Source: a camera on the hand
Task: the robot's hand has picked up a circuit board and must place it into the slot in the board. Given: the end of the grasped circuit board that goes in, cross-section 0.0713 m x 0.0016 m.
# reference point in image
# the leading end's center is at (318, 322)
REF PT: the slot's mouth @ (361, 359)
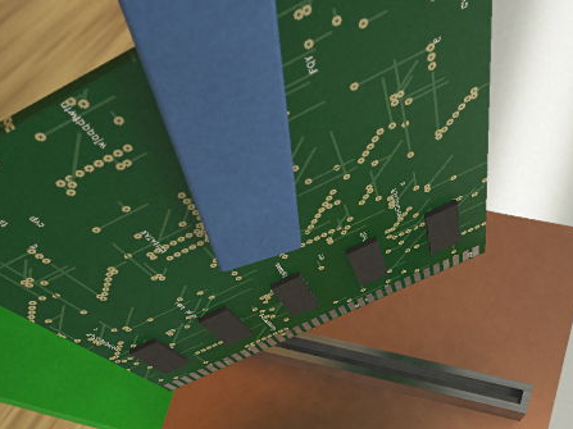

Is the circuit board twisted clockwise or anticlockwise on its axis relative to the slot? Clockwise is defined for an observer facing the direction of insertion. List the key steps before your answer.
Across its leading end, its midline runs from (175, 385) to (476, 252)
Matched to the slot, that would run from (176, 296) to (484, 352)
So it's rolled about 35° anticlockwise
So: anticlockwise
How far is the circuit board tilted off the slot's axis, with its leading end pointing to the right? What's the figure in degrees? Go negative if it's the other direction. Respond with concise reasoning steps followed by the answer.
Leading end at (318, 322)
50 mm back along its center line: (208, 166)
If it were straight, that would be at (260, 149)
The difference has a component of 55.1 px to the left
At about 8.22 px/mm, that's 55.1 / 8.22 = 6.7 mm
Its rear end leans asin(6.7 / 50) = 8° that way, so its leading end points to the right
So: 8
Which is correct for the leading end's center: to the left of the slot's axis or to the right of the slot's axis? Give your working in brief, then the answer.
Leading end at (318, 322), slot at (361, 359)
Gap along the axis ≈ 13.1 mm
Pushed straight in, it lands at (326, 346)
Its miss has a component of 29.4 px to the left
Scale that way ≈ 4.38 px/mm
Offset = 29.4 / 4.38 = 6.7 mm
So: left
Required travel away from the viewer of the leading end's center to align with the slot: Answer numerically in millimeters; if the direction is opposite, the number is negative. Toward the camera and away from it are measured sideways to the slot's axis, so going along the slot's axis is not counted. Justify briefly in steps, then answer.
Leading end at (318, 322), slot at (361, 359)
Gap along the axis ≈ 13.1 mm
Pushed straight in, it lands at (326, 346)
Its miss has a component of 22.0 px away from the viewer
Scale that way ≈ 4.13 px/mm
Offset = 22.0 / 4.13 = 5.3 mm
So: -5.3
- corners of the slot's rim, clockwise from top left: (214, 318), (523, 390), (520, 404), (210, 331)
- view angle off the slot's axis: 21°
